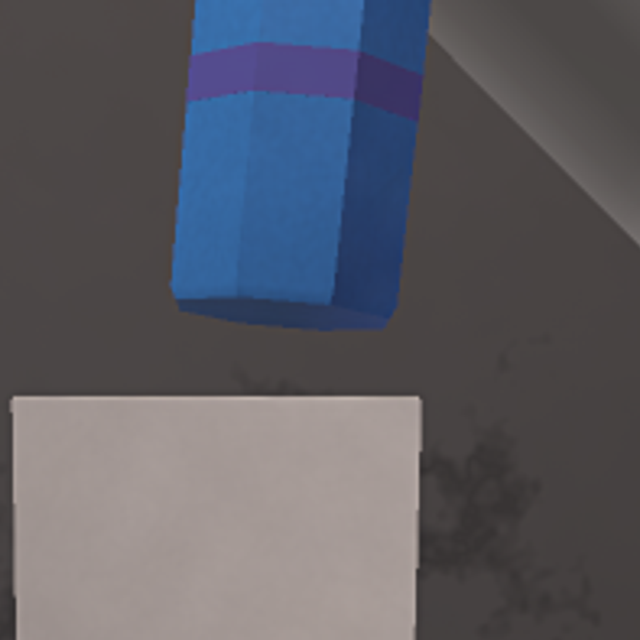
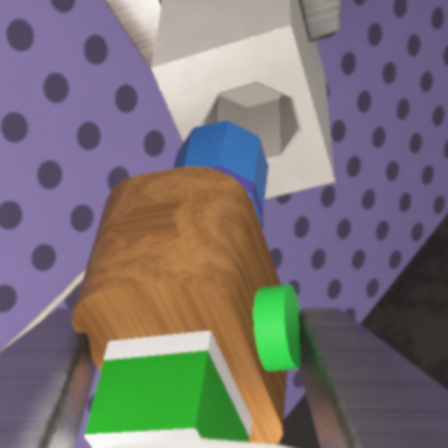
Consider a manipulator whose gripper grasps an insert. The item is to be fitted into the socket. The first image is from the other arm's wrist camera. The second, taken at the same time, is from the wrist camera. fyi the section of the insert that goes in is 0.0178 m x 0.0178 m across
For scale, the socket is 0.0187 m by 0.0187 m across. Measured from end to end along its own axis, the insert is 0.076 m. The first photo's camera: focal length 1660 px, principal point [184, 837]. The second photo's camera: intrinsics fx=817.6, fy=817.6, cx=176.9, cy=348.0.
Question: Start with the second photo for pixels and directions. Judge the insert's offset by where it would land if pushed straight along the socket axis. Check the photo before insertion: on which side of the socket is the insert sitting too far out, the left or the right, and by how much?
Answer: The left, 6 mm
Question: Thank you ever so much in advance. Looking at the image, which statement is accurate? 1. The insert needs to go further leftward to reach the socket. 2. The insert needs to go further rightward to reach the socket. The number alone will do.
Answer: 2
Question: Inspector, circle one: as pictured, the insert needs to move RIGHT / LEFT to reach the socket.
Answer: Right
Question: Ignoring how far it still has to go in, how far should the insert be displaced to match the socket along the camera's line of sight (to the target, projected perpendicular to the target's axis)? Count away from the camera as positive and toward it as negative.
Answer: -2 mm
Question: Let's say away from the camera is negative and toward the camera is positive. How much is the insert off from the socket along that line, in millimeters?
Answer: -2 mm
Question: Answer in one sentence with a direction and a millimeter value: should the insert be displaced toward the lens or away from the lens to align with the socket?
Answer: It should be displaced 2 mm toward the lens.
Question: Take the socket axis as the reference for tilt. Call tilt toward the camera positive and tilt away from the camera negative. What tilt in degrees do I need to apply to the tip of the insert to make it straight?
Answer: -1.9°
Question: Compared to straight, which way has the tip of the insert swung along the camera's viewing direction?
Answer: Toward the camera
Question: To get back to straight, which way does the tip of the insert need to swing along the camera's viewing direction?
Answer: Away from the camera
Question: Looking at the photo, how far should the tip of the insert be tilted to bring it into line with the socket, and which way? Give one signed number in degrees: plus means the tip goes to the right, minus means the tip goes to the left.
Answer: -4.8°
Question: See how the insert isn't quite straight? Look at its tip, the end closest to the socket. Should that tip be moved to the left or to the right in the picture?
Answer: Left
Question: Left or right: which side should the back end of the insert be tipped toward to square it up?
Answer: Right
